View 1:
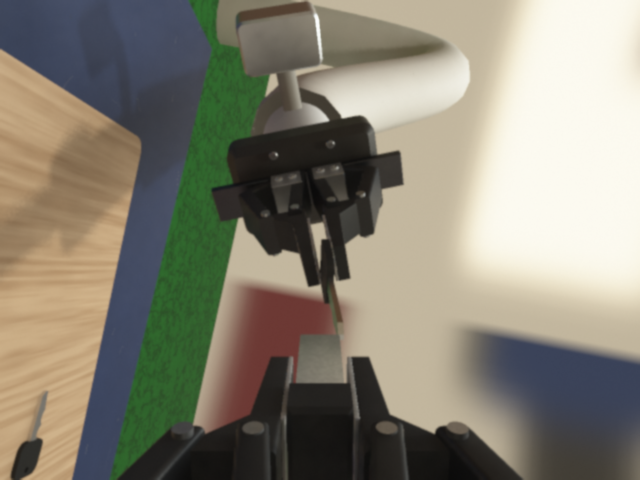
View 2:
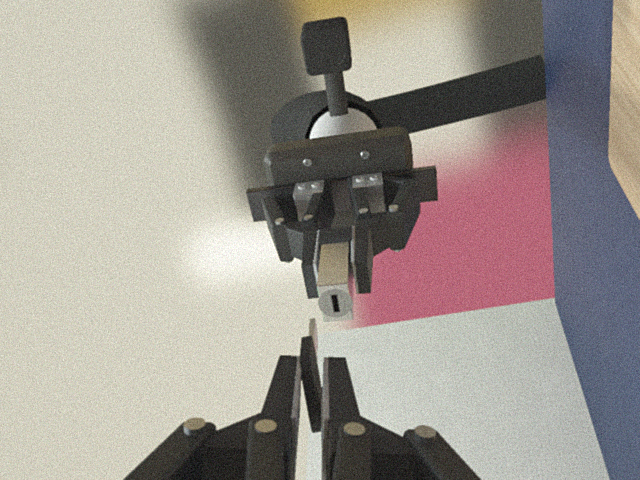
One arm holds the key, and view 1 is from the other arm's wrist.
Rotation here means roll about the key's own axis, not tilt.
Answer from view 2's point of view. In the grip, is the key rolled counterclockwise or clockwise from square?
counterclockwise
